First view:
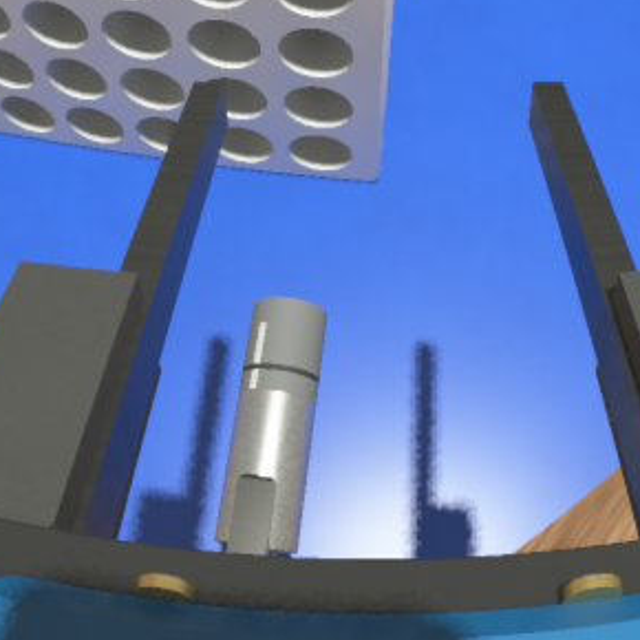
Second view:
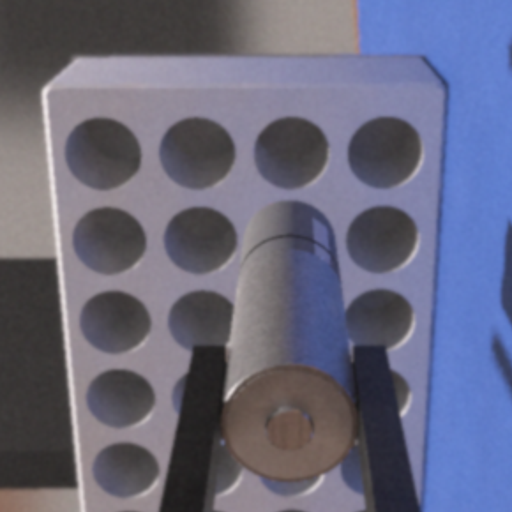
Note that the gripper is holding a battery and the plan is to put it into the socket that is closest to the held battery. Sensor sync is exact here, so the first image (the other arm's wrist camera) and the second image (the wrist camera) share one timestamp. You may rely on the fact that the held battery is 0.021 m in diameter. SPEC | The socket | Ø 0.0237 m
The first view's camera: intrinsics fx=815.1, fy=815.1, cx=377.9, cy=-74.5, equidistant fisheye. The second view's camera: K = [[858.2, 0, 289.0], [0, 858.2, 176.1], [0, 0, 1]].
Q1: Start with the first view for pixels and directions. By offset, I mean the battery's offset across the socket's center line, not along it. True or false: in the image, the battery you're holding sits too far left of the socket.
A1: False
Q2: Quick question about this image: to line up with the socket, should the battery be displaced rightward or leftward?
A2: It should be displaced leftward.
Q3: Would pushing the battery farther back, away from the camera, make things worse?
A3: No
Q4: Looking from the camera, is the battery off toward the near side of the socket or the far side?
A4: Near side
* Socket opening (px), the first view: [318, 107]
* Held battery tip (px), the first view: [290, 310]
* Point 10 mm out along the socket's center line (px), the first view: [314, 132]
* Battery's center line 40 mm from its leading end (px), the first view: [271, 442]
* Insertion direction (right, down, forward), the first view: [0.08, -0.67, 0.74]
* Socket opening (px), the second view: [291, 153]
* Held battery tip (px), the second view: [289, 242]
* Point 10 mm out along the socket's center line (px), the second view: [292, 163]
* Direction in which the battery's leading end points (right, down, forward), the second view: [0.00, -0.32, 0.95]
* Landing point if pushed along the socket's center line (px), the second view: [286, 149]
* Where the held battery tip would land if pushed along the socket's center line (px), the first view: [322, 105]
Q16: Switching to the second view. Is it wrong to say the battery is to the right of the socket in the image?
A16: Yes
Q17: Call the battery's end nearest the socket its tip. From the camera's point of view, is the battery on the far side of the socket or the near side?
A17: The near side
